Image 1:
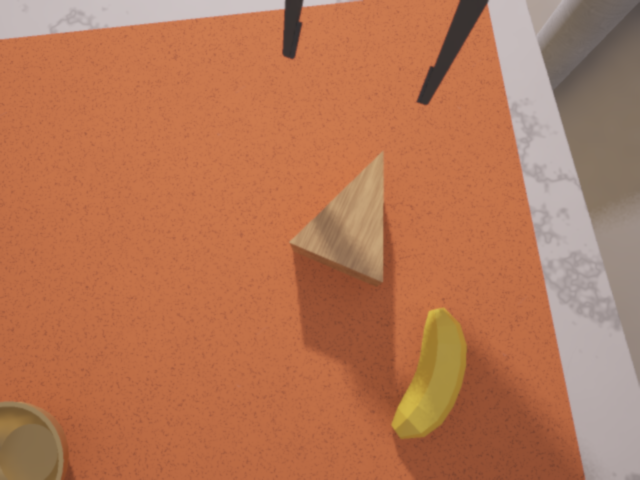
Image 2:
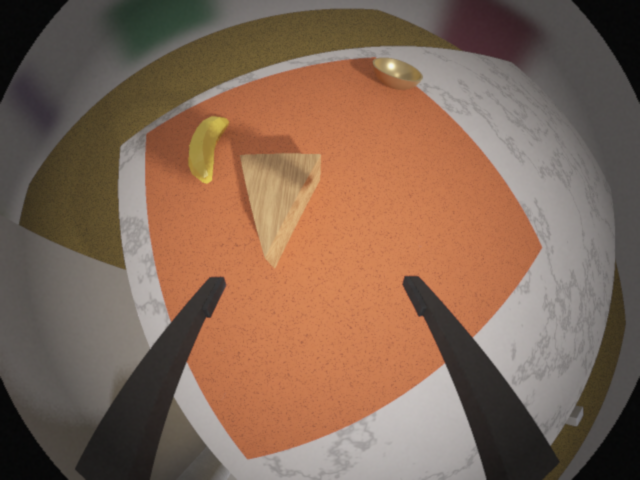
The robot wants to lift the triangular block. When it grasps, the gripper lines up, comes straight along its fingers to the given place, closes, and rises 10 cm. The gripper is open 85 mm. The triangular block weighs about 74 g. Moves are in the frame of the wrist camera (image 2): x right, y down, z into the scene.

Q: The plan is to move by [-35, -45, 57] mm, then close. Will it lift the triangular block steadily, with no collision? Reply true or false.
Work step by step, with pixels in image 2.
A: Open fingertips: [215, 206] and [326, 203]
Their height above the table: 40 mm
Way in: clear.
The fingers overlap it by 1 mm from their tips.
They meet a corner or a slope.
That's too steep for friction to hold.
Answer: false

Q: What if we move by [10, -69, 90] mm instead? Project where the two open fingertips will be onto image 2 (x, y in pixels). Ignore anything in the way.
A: [280, 183] and [374, 184]

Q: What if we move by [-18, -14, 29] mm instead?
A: [218, 247] and [356, 247]
